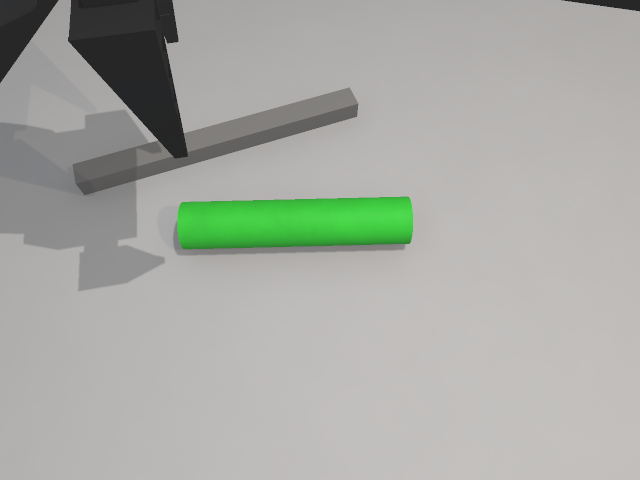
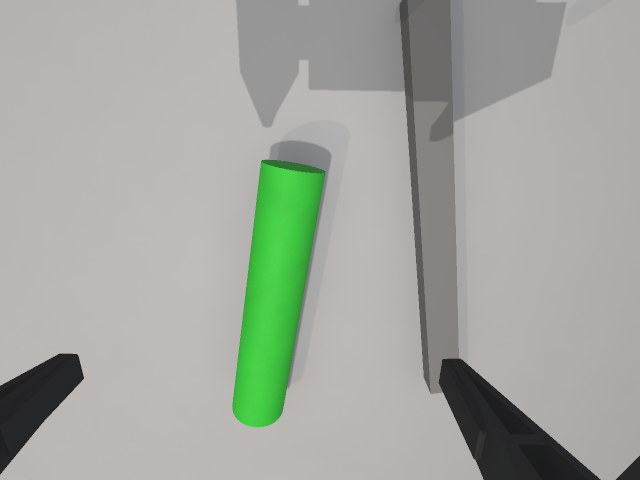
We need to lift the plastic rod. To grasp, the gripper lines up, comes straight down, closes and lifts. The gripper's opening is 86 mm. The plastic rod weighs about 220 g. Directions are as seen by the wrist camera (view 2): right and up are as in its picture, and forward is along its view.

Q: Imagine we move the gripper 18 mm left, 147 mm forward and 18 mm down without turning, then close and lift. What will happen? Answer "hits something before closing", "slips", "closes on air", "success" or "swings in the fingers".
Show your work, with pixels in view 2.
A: Open fingertips: [209, 310] and [336, 312]
Their height above the table: 32 mm
Way in: clear.
The fingers overlap it by 9 mm from their tips.
They meet a corner or a slope.
That's too steep for friction to hold.
Answer: slips

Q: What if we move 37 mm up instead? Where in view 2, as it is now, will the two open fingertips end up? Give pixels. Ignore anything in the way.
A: [82, 211] and [439, 216]

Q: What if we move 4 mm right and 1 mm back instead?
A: [94, 368] and [459, 372]
